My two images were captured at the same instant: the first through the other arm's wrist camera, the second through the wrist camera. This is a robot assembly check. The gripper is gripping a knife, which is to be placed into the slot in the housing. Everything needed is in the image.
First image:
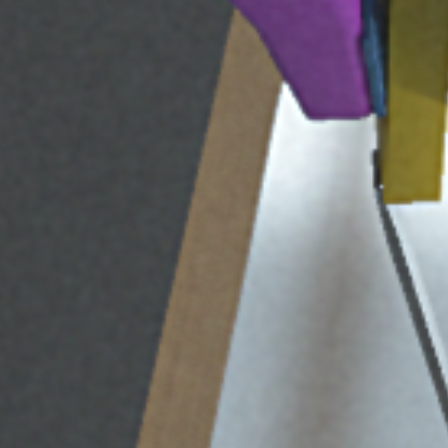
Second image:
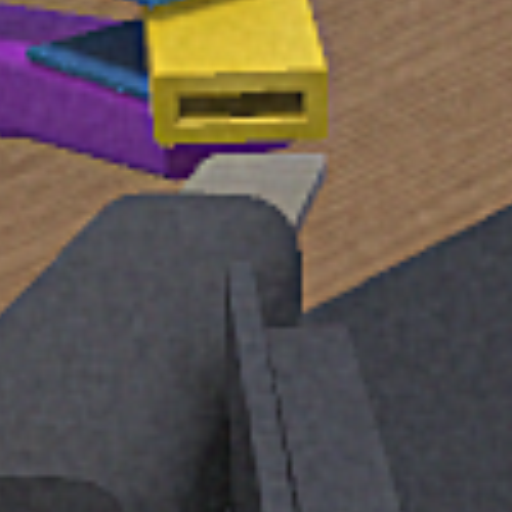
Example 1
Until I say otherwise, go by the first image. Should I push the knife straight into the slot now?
No. Swing the knife's back end 17° left and 8° farther from the camera, pivoting on its leading end. Shift the knife 4 mm right and 2 mm closer to the camera. Then slide it straight in.
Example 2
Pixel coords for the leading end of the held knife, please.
(376, 169)
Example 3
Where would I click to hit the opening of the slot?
(407, 158)
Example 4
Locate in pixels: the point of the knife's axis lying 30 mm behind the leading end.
(429, 336)
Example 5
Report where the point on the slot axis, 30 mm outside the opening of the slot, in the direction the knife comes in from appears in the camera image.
(398, 314)
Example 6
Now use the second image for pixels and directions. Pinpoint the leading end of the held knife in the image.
(272, 158)
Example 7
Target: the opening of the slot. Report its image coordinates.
(241, 107)
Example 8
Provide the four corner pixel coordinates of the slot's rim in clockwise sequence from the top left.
(178, 96), (304, 92), (304, 117), (178, 122)
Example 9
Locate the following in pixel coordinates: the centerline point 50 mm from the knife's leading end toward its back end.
(218, 240)
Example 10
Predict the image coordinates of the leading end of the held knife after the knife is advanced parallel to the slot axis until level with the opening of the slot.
(268, 141)
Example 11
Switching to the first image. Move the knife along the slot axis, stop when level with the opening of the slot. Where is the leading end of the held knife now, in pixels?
(376, 146)
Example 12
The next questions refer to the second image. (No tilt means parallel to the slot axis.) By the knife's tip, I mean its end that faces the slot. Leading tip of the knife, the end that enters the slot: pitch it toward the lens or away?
Toward the lens
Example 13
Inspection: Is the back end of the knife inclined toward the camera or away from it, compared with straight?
The back end is inclined 18° toward the camera.
